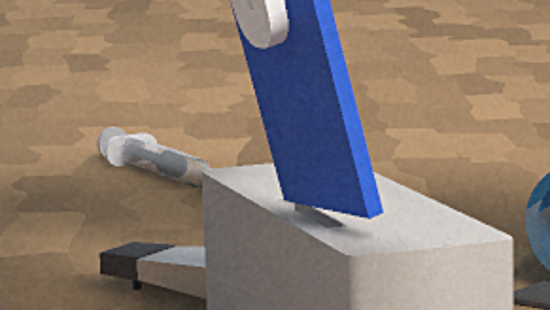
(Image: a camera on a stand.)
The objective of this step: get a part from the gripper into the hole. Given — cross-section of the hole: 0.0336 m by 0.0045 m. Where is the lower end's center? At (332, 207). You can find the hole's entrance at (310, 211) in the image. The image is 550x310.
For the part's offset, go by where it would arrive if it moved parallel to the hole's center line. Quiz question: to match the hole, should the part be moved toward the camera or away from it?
Away from it

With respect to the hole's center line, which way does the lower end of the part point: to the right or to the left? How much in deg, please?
13 degrees right

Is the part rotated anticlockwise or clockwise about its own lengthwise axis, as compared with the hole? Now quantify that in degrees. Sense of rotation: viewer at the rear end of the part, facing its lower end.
13 degrees anticlockwise

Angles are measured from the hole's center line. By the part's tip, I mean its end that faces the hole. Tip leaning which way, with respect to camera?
Away from the camera.

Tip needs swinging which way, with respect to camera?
Toward the camera.
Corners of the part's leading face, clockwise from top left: (284, 201), (298, 195), (383, 213), (369, 219)
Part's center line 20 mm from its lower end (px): (308, 113)
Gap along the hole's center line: 4.1 mm
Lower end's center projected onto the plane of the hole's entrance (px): (333, 227)
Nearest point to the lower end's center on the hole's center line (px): (309, 192)
